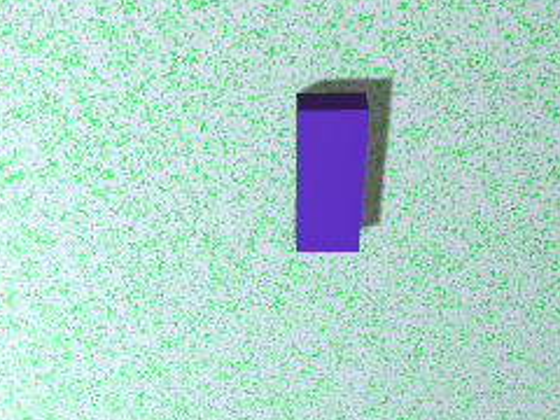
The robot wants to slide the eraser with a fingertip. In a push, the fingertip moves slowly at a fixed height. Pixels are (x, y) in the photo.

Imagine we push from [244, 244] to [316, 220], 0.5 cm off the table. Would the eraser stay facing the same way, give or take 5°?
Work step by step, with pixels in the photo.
In the photo, it goes mostly right.
The center of mass is at [329, 176].
The push's line passes below the center of mass.
Pushing right, below the center of mass, turns it counterclockwise.
Answer: No.
